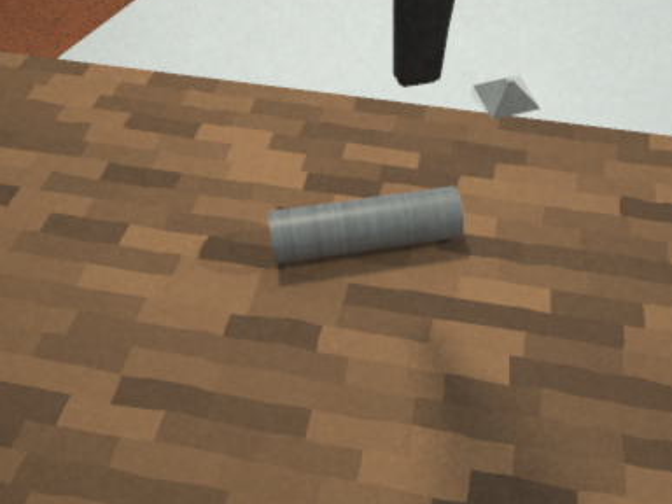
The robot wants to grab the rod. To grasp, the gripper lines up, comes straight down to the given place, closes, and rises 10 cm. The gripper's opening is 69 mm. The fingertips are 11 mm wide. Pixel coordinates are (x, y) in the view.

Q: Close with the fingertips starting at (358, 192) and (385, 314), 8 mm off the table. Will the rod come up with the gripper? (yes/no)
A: yes
